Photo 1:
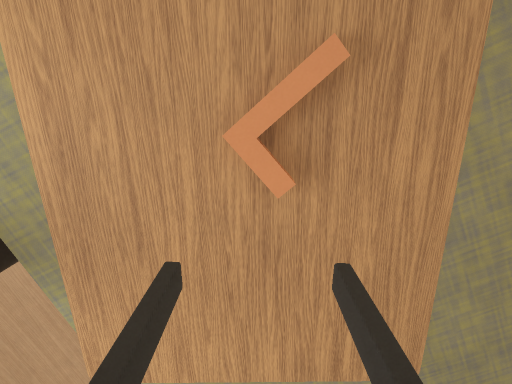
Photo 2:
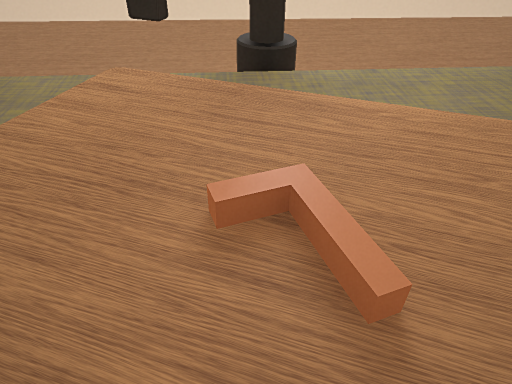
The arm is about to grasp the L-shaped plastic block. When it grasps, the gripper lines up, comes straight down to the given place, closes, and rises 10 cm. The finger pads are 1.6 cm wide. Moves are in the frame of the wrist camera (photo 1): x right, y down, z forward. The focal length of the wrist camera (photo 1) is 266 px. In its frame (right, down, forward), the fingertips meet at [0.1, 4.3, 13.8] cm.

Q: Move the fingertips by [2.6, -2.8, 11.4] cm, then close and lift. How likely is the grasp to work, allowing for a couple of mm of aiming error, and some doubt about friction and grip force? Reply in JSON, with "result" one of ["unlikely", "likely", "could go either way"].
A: {"result": "unlikely"}

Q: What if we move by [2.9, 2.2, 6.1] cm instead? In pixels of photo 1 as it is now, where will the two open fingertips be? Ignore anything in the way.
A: [243, 278] and [347, 279]

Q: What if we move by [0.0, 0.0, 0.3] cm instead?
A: [183, 272] and [330, 274]

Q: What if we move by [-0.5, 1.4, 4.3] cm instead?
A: [191, 275] and [306, 276]

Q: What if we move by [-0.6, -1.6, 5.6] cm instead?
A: [194, 229] and [301, 230]

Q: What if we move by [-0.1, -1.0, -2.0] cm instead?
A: [168, 265] and [343, 266]

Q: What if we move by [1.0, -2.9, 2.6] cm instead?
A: [210, 214] and [336, 215]

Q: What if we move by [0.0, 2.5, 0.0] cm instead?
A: [182, 322] and [332, 324]
